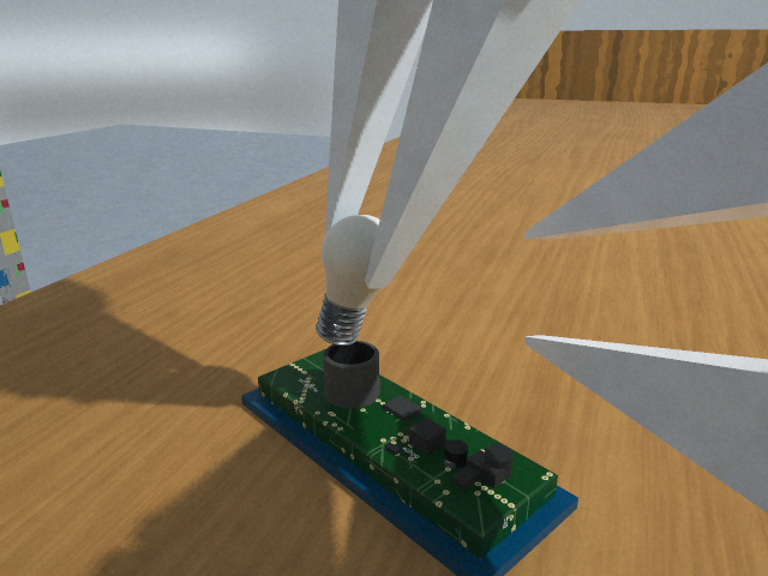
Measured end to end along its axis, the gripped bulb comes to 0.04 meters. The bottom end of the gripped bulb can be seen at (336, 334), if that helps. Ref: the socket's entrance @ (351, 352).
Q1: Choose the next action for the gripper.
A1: Swing the gripped bulb's back end 16 degrees left and 5 degrees to the far side, pivoting on its leading end. Shift the gripped bulb 4.6 mm right and 1.8 mm to the near side. Then guide it straight in.
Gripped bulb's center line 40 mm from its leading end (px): (371, 220)
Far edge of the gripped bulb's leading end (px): (336, 323)
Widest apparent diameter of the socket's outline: 47 px
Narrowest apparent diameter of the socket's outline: 23 px
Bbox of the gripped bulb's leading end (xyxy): [315, 322, 356, 346]
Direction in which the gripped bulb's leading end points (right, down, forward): [-0.29, 0.86, 0.43]
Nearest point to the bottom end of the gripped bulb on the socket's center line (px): (350, 336)
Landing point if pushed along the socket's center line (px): (336, 350)
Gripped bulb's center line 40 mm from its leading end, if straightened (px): (331, 211)
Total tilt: 17 degrees
